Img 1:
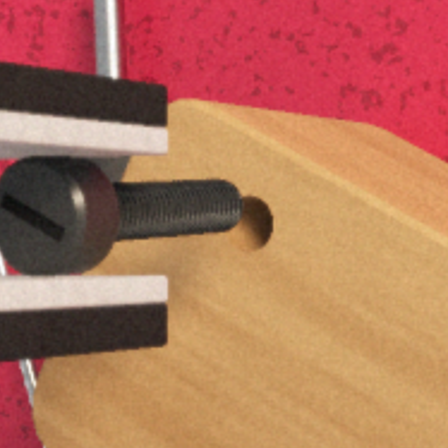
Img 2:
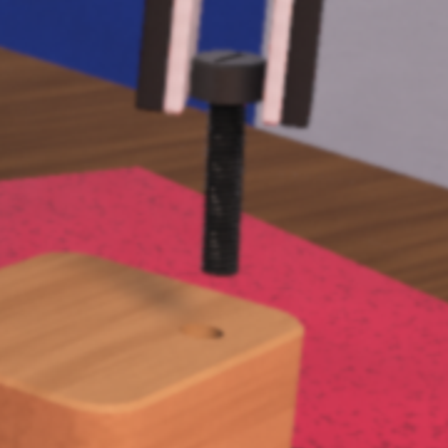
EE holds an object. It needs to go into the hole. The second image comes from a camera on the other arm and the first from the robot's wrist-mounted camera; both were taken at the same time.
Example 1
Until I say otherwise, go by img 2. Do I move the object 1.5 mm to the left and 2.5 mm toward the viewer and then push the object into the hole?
Not yet. That move goes the wrong way. Tilt the object's back end 3 degrees to the right, pivoting on its leading end. Move the object 1.5 mm to the left and 2.5 mm away from the viewer. Then slide it straight in.
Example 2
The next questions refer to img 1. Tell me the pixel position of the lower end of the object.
(222,205)
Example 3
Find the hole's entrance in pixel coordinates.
(248,223)
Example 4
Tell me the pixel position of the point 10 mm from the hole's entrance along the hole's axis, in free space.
(192,222)
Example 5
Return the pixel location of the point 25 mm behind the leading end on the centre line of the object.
(47,216)
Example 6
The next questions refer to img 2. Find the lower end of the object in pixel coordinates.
(219,271)
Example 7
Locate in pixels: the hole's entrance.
(201,331)
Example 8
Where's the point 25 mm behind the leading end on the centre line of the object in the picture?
(228,72)
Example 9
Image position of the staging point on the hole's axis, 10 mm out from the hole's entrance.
(209,255)
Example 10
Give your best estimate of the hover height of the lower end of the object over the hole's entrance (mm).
8.8 mm
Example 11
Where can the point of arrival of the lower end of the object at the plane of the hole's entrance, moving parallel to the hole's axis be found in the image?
(212,339)
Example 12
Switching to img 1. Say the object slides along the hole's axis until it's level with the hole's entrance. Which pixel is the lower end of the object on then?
(270,207)
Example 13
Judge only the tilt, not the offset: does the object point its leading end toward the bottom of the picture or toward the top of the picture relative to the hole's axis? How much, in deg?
up, 3 degrees
